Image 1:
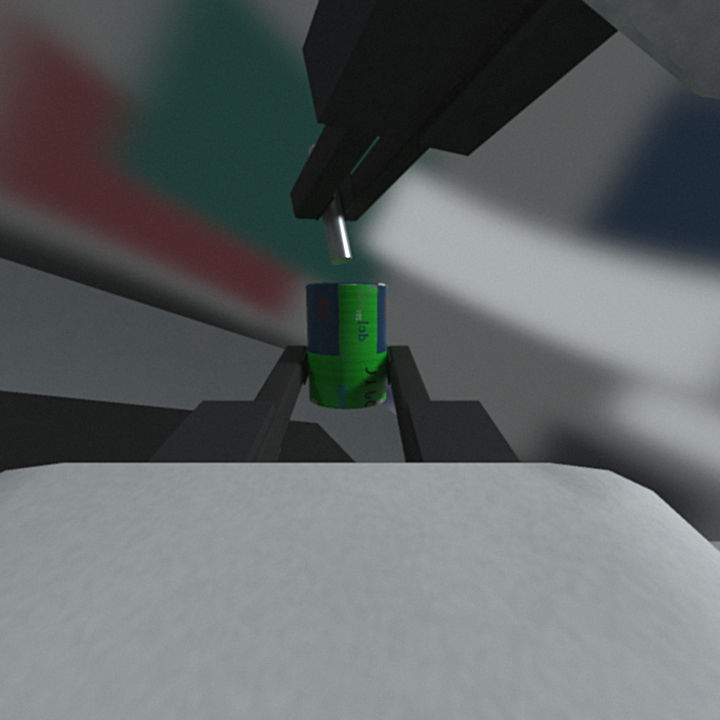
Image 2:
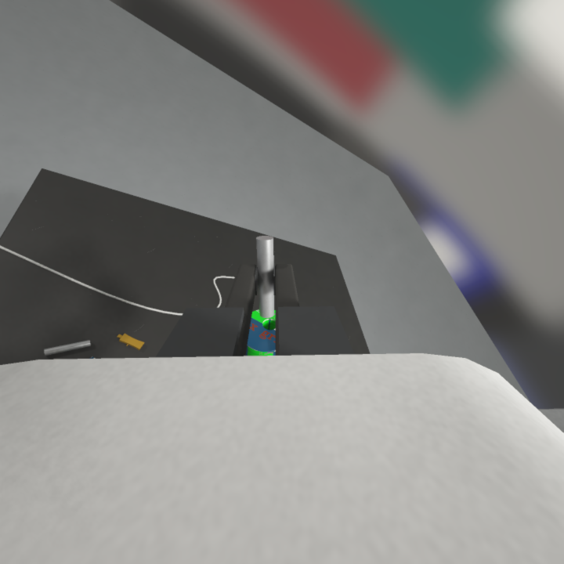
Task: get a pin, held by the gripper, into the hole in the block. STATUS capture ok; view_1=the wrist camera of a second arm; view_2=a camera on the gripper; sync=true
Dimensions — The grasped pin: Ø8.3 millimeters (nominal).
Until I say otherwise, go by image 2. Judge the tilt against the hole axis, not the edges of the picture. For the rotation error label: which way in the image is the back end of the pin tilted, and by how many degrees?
Left, 6°

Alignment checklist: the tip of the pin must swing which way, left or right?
left

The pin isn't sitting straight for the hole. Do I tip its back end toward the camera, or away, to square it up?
Toward

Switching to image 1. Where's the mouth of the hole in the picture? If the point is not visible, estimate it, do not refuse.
[346, 285]

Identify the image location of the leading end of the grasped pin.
[341, 260]

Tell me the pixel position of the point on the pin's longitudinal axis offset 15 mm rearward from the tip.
[333, 222]

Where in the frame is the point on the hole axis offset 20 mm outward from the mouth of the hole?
[346, 232]

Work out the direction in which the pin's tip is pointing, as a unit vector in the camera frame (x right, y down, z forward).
[0.20, 0.98, 0.01]

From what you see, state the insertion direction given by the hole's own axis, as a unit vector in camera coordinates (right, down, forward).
[0.00, 0.98, 0.18]

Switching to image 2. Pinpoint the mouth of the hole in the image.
[270, 324]

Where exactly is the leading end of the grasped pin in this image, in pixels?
[266, 313]

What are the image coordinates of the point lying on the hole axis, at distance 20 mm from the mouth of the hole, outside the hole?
[272, 299]

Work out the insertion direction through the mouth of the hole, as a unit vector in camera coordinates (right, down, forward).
[-0.10, 0.77, 0.63]

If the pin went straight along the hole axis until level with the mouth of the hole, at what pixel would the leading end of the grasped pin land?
[265, 324]

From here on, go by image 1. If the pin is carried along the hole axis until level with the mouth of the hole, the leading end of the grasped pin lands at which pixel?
[341, 285]

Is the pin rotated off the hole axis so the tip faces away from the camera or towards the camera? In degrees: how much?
towards, 10 degrees
